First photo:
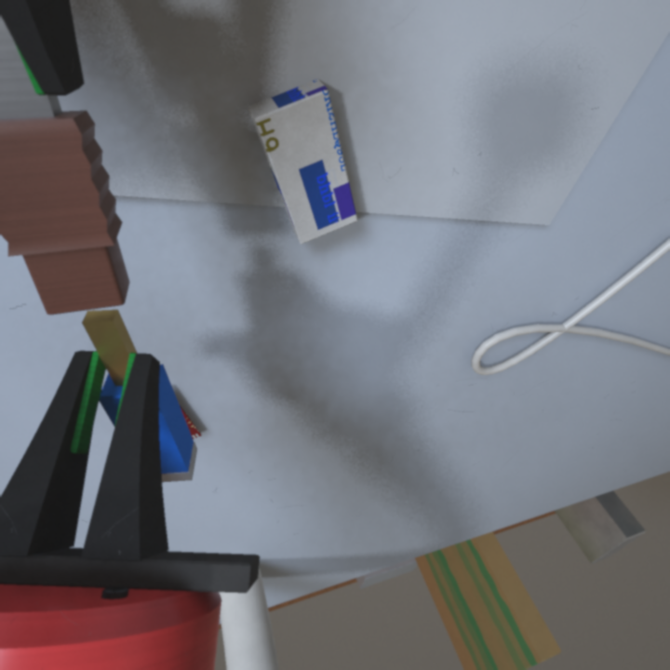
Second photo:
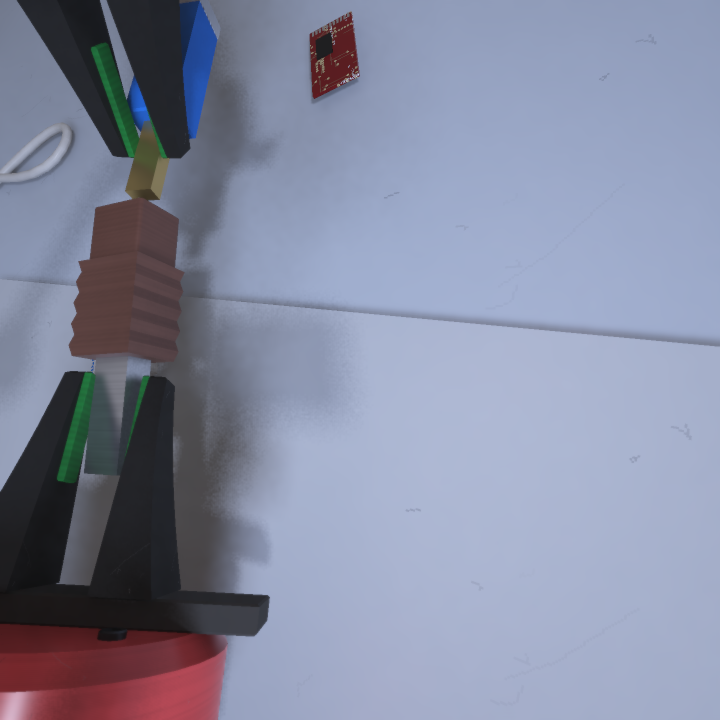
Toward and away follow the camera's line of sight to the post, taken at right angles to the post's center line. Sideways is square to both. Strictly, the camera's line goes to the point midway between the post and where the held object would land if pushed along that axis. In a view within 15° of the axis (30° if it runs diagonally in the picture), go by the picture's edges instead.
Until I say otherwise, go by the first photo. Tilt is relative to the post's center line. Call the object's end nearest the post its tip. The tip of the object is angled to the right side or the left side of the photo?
It is angled to the left side.

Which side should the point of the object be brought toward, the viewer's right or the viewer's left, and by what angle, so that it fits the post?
The viewer's right, 6°

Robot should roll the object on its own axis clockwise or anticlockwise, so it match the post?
clockwise

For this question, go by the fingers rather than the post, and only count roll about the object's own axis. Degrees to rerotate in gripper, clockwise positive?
+24°

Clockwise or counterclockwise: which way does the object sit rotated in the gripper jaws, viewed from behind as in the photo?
Counterclockwise

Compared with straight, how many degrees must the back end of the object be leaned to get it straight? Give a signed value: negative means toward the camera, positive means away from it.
-10°

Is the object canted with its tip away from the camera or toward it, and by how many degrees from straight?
Tip toward the camera, 10°

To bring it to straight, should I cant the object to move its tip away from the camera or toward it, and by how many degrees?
Tip away from the camera, 10°
